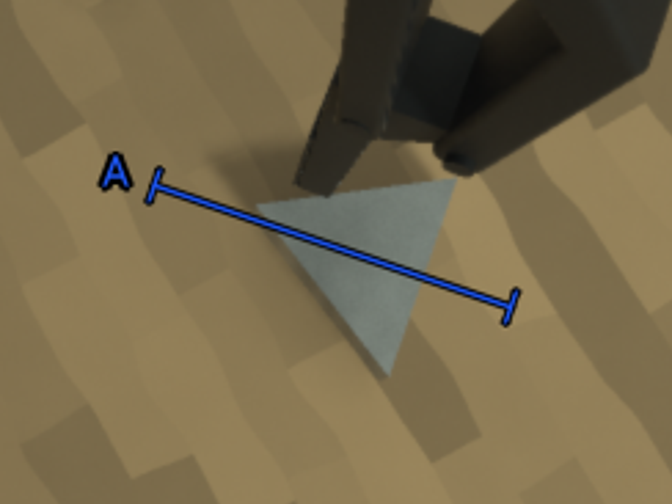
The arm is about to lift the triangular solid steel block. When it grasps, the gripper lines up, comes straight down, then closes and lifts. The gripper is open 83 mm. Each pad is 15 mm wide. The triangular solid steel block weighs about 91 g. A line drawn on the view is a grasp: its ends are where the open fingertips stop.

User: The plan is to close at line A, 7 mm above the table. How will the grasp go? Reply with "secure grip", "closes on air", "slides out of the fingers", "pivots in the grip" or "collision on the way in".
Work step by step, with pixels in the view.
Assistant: Open fingertips: [154, 185] and [510, 307]
Way in: clear.
The fingers overlap it by 6 mm from their tips.
Width at the pads: 38 mm
Once gripped, the pads press on it head-on.
Weight: about 91 g
Center of mass: [362, 257], 5 mm horizontally from the middle of where it's gripped
The pads can hold that.
Answer: secure grip
